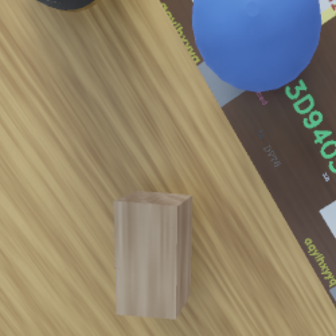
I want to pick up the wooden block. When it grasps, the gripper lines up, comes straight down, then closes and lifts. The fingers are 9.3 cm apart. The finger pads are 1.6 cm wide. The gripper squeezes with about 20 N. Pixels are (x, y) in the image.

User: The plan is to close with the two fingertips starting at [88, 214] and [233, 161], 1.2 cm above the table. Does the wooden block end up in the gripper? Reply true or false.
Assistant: false
